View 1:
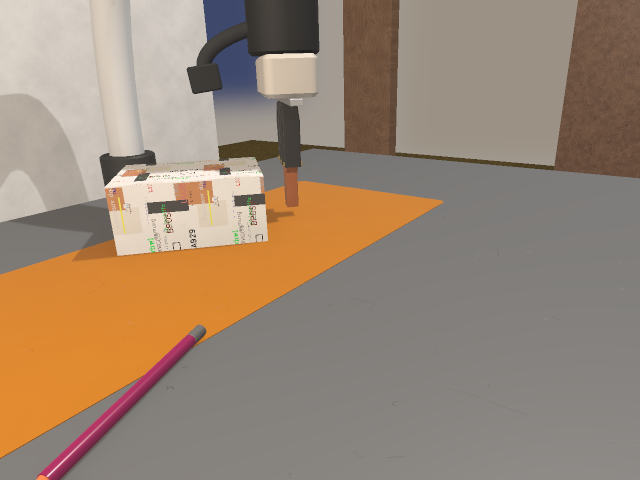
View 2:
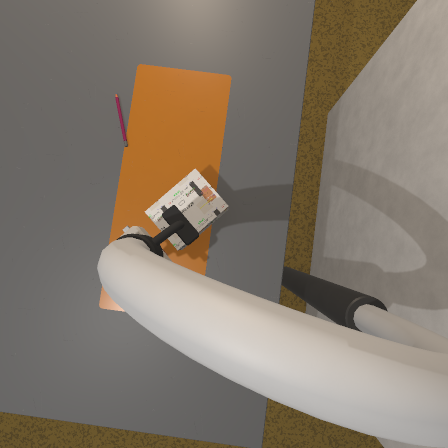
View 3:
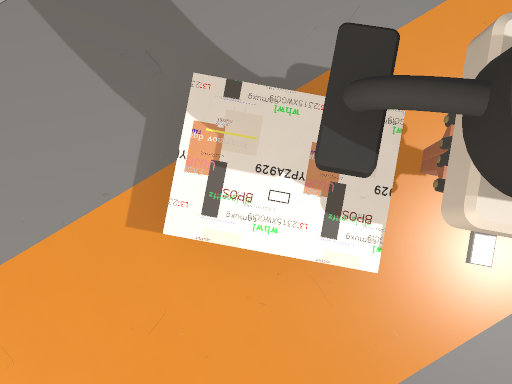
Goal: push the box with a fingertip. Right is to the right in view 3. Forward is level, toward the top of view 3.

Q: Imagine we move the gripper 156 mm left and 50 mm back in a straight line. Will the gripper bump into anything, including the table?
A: Yes
